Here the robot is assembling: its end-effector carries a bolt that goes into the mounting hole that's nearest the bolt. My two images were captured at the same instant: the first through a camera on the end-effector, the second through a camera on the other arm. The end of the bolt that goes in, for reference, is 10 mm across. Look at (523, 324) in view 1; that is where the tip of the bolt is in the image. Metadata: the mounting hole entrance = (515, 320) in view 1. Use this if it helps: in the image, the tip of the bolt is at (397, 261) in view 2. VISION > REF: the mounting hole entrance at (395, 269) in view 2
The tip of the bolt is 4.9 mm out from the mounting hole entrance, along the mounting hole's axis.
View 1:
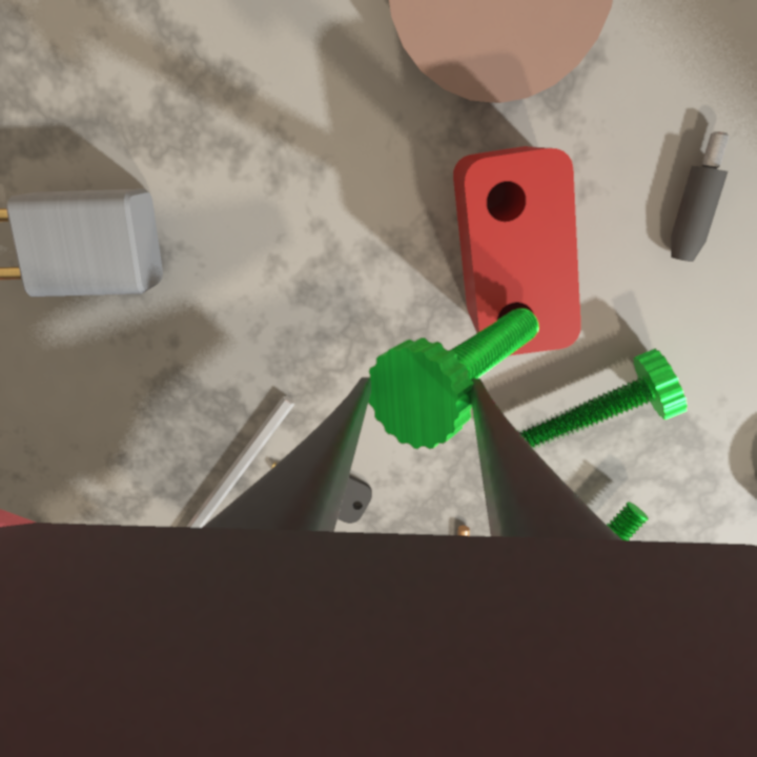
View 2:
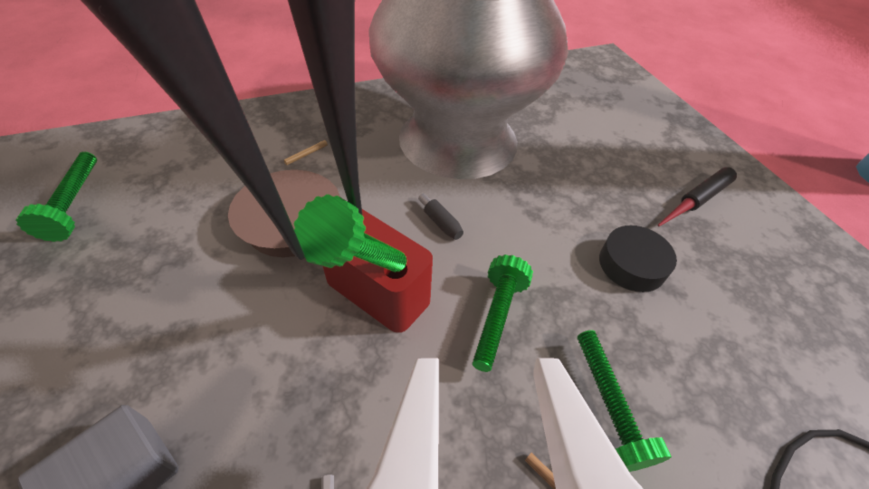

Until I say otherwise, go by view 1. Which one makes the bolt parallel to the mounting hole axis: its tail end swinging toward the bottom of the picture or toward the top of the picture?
up
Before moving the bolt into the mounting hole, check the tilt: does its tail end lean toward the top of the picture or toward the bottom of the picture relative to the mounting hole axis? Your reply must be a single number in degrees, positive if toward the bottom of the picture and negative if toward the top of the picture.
3
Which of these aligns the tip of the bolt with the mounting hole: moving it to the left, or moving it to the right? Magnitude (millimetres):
left, 1.3 mm
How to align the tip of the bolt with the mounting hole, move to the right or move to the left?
left
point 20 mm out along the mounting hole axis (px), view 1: (528, 339)
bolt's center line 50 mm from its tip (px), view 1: (436, 382)
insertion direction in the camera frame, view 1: [0.02, -0.34, 0.94]
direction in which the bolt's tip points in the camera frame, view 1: [0.57, -0.33, 0.76]
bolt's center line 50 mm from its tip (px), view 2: (340, 236)
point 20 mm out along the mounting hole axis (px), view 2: (394, 242)
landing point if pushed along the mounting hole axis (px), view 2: (397, 267)
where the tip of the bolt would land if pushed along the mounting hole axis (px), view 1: (520, 320)
